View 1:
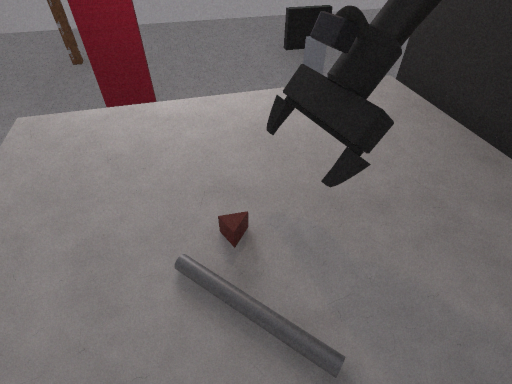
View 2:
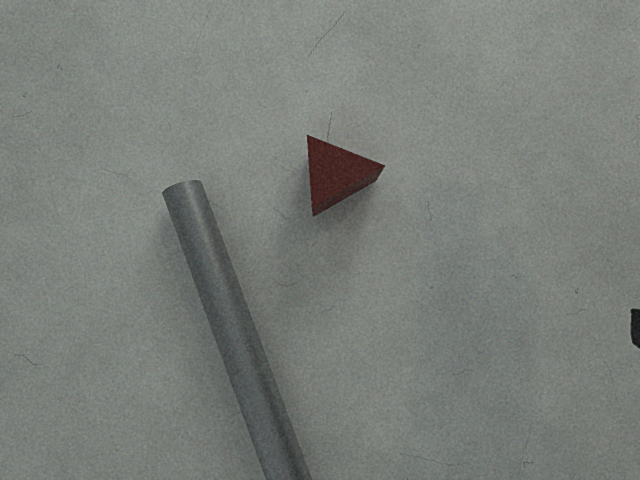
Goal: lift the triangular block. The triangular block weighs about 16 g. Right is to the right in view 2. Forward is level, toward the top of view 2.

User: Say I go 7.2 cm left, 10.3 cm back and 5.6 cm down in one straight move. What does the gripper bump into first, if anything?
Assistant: Nothing
